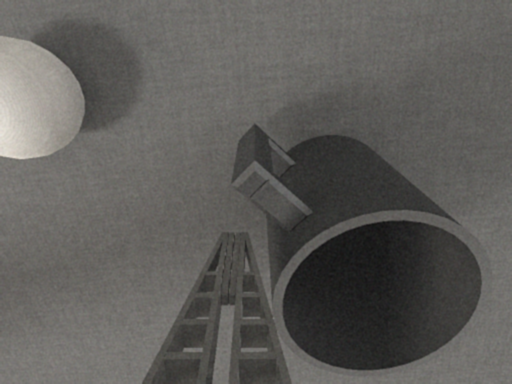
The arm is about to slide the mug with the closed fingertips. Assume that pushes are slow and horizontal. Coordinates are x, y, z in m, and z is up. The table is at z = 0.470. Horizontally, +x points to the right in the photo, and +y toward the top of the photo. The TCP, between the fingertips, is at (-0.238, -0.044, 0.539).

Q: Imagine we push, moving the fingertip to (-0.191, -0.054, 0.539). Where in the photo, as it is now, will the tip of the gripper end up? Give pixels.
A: (350, 257)

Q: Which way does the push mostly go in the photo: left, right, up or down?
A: right

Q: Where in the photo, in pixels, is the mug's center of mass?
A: (334, 221)

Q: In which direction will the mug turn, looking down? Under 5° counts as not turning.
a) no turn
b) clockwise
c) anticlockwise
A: a

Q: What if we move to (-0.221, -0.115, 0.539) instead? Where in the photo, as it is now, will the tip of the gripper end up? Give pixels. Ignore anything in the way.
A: (272, 360)

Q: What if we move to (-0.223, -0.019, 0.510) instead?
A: (270, 154)
